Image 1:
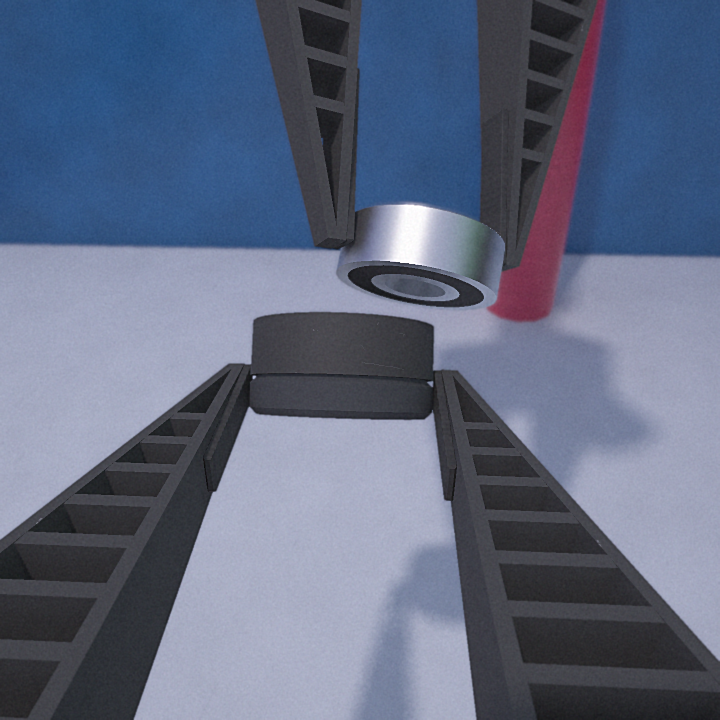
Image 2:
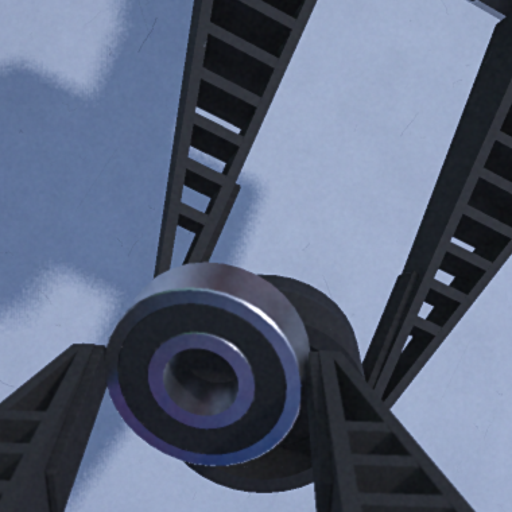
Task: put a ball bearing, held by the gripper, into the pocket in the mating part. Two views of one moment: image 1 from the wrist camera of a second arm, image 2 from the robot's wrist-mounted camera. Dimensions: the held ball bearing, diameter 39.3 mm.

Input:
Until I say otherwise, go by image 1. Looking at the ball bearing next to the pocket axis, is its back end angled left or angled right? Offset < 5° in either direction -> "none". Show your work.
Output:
Leading end at x=414, y=288
10 mm back along its center line: x=422, y=249
If it were straight, that would be at x=416, y=247
The difference has a component of 6.3 px right
At about 4.09 px/mm, that's 6.3 / 4.09 = 1.5 mm
Its back end leans asin(1.5 / 10) = 9° that way, so its leading end points left
=> Right

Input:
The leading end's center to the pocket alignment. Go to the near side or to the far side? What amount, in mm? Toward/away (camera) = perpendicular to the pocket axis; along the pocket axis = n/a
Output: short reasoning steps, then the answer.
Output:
Image 1: leading end at x=414, y=288, pocket at x=344, y=325
Image 2: leading end at x=215, y=351, pocket at x=262, y=410
Let g be the gap along the axis, d the offset away from image 1's camera, and s the offset to the right in image 1
s ≈ 17.7 mm
In image 1 it looks 9.8 mm out along the axis: 0.99 g - 0.13 d + 0.01 s = 9.8
In image 2 it looks -12.0 mm out along the axis: 0.55 g + 0.75 d - 0.37 s = -12.0
Solving: g = 8.0 mm, d = -13.1 mm
=> Far side, 13.1 mm

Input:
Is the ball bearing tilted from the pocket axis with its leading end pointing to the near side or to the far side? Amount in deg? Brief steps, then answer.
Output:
Leading end at x=414, y=288
10 mm back along its center line: x=422, y=249
If it were straight, that would be at x=416, y=247
The difference has a component of 0.6 px to the far side
At about 1.12 px/mm, that's 0.6 / 1.12 = 0.5 mm
Its back end leans asin(0.5 / 10) = 3° that way, so its leading end points to the near side
=> Near side, 3°
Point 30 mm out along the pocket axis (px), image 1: x=348, y=215
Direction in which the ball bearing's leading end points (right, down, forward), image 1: [-0.19, 0.97, -0.12]
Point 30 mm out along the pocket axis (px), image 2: x=261, y=496
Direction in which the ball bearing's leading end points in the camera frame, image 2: [0.19, -0.45, 0.87]
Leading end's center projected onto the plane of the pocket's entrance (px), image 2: x=217, y=333
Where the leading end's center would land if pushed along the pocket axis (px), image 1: x=414, y=320

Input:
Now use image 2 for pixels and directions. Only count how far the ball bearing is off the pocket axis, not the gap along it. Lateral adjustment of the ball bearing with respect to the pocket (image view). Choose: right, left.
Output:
Right
